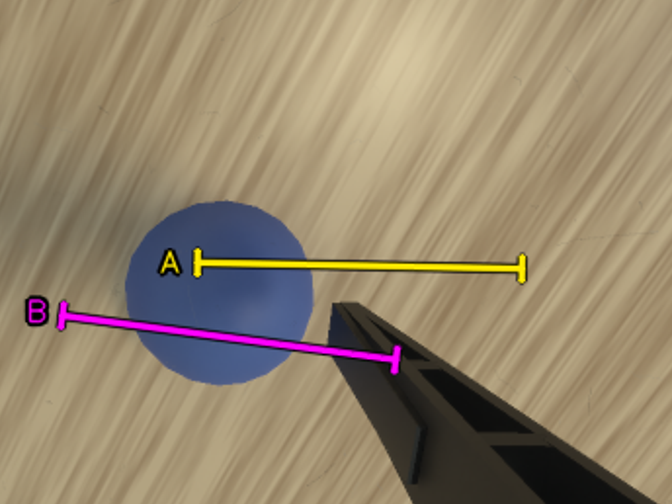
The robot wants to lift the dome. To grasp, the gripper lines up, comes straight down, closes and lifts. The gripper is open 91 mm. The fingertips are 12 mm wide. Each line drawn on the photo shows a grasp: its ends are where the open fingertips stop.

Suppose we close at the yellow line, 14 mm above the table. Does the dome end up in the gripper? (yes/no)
no
